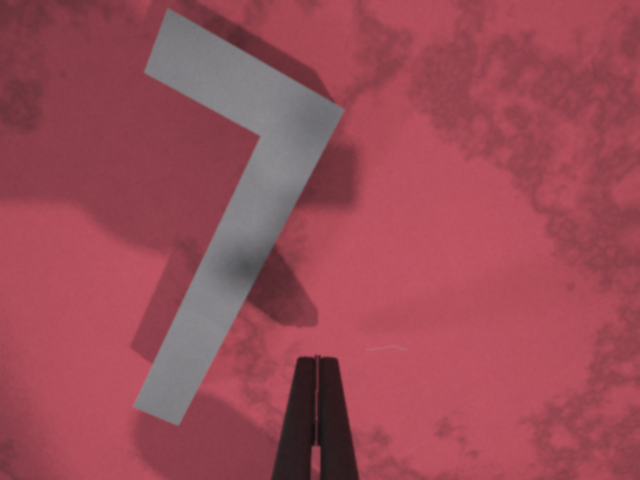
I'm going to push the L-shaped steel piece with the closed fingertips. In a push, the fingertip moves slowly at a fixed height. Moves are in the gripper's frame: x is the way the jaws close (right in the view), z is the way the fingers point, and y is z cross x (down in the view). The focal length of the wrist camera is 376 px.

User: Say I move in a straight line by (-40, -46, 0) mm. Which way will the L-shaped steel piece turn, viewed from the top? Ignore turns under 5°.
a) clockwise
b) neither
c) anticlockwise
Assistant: a

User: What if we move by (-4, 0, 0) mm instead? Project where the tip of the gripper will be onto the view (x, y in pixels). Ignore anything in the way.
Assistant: (308, 364)

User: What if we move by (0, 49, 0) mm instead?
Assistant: (315, 459)

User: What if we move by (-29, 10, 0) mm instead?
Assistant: (246, 383)

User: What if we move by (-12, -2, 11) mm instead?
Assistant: (290, 343)

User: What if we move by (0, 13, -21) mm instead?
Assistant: (316, 430)

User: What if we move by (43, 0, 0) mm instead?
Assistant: (422, 366)

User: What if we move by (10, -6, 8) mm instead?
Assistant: (340, 341)

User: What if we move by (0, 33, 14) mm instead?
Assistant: (316, 406)
